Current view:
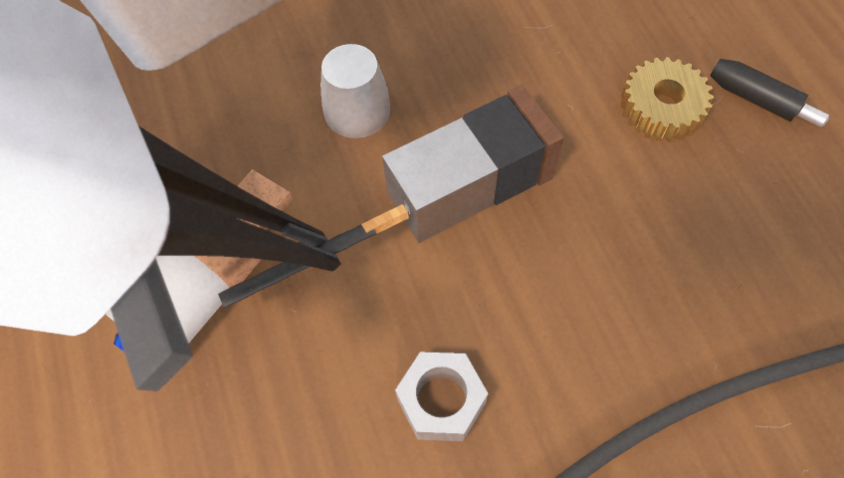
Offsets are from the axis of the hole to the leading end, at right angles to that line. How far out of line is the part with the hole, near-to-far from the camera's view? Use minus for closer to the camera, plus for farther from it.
-8.4 mm
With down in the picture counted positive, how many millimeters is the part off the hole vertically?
1.3 mm
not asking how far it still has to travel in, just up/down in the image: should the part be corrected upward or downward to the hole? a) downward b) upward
b
